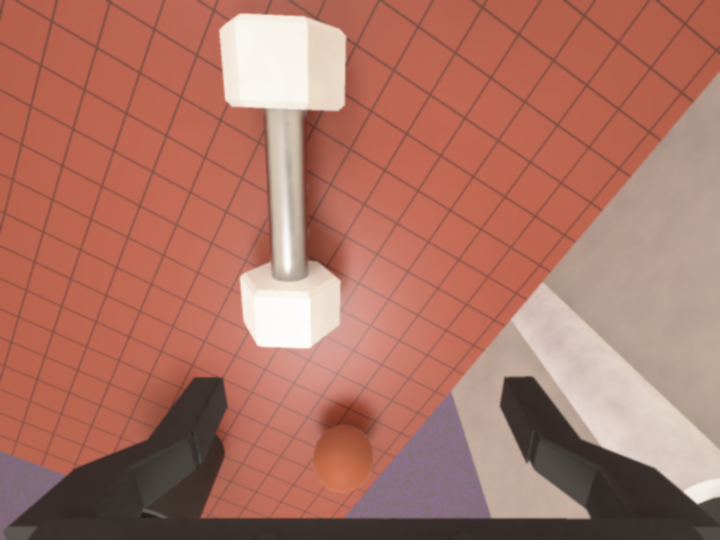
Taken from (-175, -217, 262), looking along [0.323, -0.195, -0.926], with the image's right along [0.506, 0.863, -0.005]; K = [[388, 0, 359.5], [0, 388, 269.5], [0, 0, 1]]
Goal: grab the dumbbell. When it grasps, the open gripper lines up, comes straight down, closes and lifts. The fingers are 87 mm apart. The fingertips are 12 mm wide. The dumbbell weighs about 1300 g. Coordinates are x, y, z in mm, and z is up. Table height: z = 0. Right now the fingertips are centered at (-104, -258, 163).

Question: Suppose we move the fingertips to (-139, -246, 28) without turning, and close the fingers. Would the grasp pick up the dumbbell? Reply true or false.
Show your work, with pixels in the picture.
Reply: Open fingertips: (279, 194) and (423, 193)
Their height above the table: 28 mm
Way in: a finger hits the dumbbell at (275, 208).
Answer: false

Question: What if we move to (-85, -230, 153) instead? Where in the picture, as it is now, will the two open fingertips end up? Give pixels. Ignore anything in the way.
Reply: (335, 378) and (590, 378)
